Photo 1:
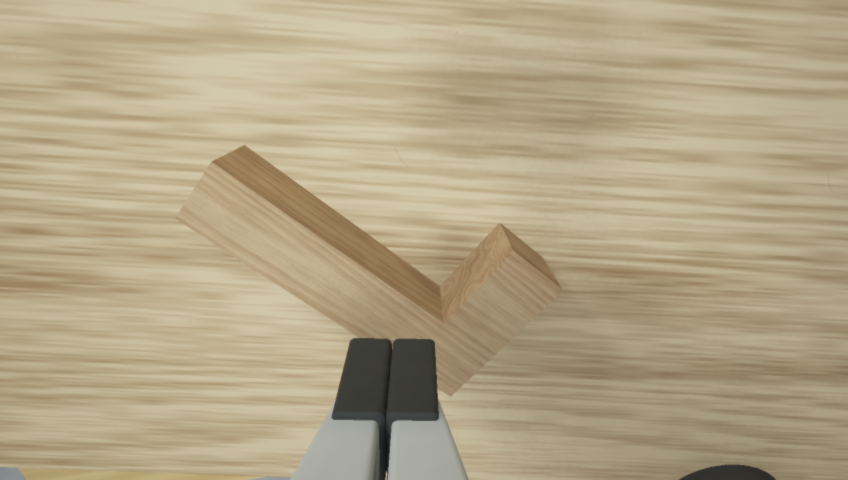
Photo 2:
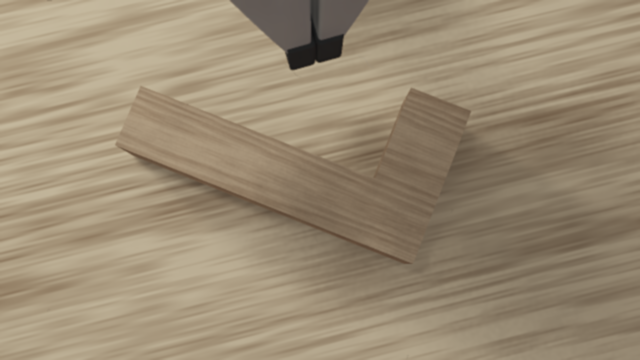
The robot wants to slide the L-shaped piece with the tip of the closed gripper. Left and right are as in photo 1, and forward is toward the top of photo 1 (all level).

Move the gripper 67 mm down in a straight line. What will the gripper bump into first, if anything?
Nothing
